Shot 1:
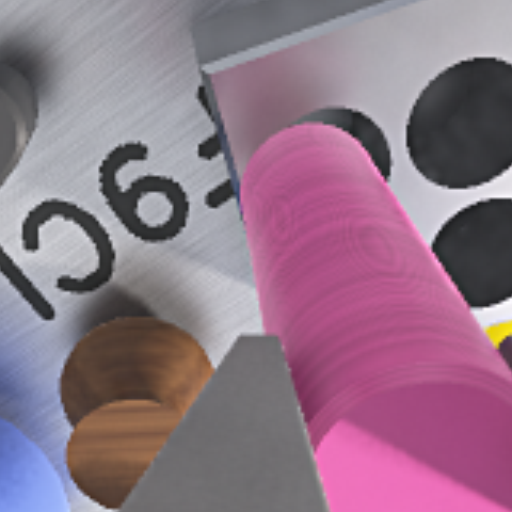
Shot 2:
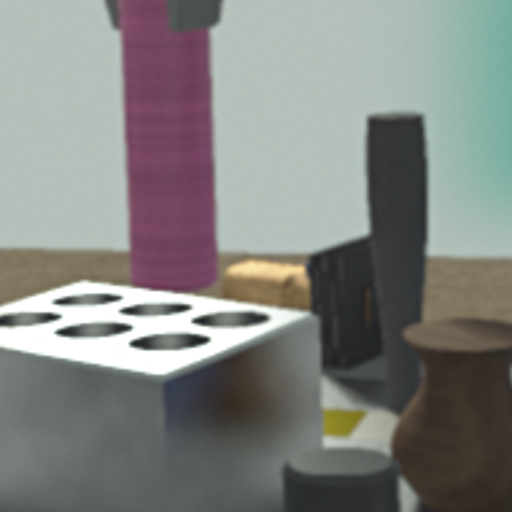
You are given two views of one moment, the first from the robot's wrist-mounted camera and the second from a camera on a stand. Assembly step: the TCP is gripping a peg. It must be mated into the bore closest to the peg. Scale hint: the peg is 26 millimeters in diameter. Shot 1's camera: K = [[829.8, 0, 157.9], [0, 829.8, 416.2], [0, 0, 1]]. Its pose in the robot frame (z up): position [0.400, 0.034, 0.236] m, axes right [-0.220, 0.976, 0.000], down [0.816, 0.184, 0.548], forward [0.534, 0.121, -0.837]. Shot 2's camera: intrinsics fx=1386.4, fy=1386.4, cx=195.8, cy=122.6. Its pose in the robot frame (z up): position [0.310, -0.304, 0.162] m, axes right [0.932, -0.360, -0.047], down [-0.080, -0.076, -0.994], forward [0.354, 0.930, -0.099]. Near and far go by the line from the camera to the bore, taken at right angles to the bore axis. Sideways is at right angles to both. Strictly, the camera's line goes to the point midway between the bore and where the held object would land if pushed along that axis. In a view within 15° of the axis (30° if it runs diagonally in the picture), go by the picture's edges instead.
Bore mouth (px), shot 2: (169, 341)
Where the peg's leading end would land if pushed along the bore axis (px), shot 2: (177, 348)
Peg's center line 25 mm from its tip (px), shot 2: (171, 200)
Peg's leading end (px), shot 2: (174, 284)
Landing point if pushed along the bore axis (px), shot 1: (292, 161)

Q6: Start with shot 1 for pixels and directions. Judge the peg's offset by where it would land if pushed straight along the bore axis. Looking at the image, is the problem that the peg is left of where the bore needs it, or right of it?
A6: It's left of it.

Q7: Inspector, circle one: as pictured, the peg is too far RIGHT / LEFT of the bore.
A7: Left
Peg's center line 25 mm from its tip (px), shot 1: (324, 235)
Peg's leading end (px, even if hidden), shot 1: (305, 189)

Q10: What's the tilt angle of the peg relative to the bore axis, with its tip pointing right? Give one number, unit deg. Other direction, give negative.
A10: +1
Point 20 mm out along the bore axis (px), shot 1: (346, 202)

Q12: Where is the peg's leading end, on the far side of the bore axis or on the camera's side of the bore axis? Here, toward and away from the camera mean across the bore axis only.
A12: Camera's side

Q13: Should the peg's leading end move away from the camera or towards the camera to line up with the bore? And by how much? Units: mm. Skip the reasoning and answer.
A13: 6.1 mm away
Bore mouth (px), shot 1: (328, 171)
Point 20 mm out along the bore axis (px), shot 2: (166, 276)
